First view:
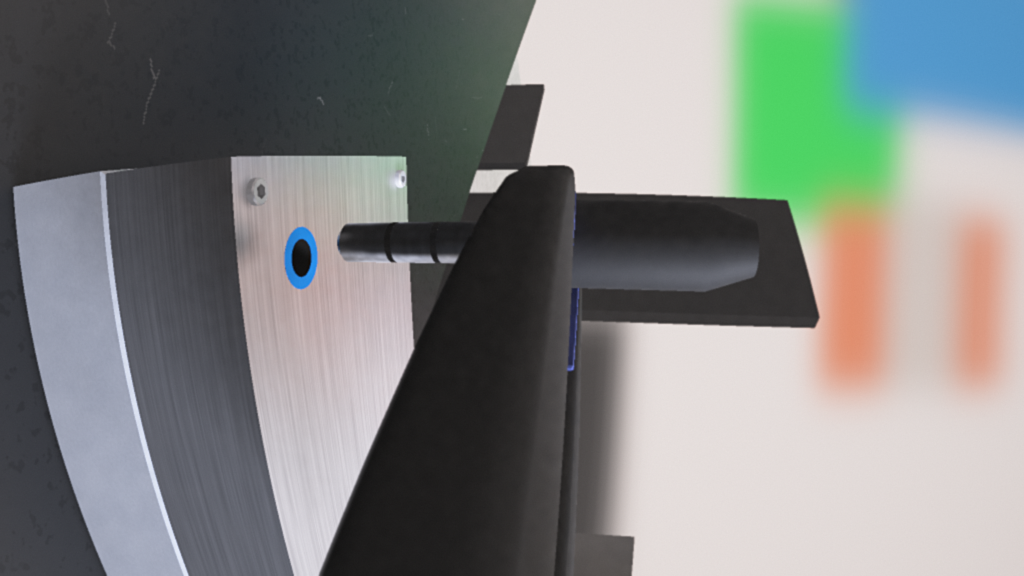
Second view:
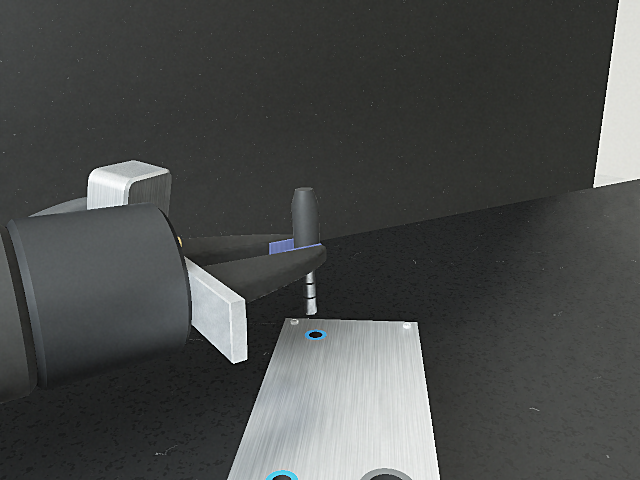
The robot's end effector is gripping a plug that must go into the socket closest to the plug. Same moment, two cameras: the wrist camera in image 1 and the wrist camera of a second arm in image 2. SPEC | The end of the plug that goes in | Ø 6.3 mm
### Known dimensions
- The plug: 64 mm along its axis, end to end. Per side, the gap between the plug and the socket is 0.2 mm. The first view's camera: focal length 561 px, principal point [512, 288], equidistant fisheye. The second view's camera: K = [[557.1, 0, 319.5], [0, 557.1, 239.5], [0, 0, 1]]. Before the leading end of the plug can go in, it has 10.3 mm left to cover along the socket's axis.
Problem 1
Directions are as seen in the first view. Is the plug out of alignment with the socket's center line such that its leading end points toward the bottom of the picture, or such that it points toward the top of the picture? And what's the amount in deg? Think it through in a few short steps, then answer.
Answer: Leading end at [343, 242]
50 mm back along its center line: [660, 245]
If it were straight, that would be at [659, 247]
The difference has a component of 2.4 px toward the top of the picture
At about 6.94 px/mm, that's 2.4 / 6.94 = 0.3 mm
Its tail end leans asin(0.3 / 50) = 0° that way
Final answer: 0 deg

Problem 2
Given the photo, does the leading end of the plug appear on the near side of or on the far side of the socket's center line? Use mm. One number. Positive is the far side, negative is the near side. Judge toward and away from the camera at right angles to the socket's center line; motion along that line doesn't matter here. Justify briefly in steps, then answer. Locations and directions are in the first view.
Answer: The first view: leading end at [343, 242], socket at [301, 258]
The second view: leading end at [310, 313], socket at [315, 334]
Let g be the gap along the axis, d the offset away from the first view's camera, and s the offset downward in the first view
s ≈ -2.7 mm
In the first view it looks 7.0 mm out along the axis: 0.84 g + 0.54 d + 0.01 s = 7.0
In the second view it looks -2.3 mm across the axis (right is positive): 0.96 d - 0.27 s = -2.3
Solving: g = 10.4 mm, d = -3.2 mm
Final answer: -3.2

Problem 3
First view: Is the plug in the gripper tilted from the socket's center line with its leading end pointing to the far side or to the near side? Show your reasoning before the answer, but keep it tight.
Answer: Leading end at [343, 242]
50 mm back along its center line: [660, 245]
If it were straight, that would be at [659, 247]
The difference has a component of 0.8 px to the near side
At about 0.48 px/mm, that's 0.8 / 0.48 = 1.7 mm
Its tail end leans asin(1.7 / 50) = 2° that way, so its leading end points to the far side
Final answer: Far side

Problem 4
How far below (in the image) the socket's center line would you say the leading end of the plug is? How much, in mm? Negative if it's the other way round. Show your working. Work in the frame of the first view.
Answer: Leading end at [343, 242], socket at [301, 258]
Gap along the axis ≈ 10.3 mm
Pushed straight in, it lands at [292, 242]
Its miss has a component of 15.4 px toward the top of the picture
Scale that way ≈ 5.74 px/mm
Offset = 15.4 / 5.74 = 2.7 mm
Final answer: -2.7
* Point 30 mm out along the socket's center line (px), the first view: [463, 260]
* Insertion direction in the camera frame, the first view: [-0.98, -0.03, 0.19]
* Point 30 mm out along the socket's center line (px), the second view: [314, 279]
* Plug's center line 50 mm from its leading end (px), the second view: [305, 217]
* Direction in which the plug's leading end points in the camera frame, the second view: [0.04, 0.96, 0.29]
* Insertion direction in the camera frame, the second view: [0.01, 0.95, 0.31]
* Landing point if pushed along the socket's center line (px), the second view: [311, 331]

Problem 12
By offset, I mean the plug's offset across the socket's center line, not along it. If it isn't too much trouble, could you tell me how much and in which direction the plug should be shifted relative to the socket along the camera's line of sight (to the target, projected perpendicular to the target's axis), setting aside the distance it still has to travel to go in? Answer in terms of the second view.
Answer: 3.4 mm toward the camera

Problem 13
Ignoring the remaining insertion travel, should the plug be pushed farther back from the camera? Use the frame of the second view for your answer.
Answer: No.

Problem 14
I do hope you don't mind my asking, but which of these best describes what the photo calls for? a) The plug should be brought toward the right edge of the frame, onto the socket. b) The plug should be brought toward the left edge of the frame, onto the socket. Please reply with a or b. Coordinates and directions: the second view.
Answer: a
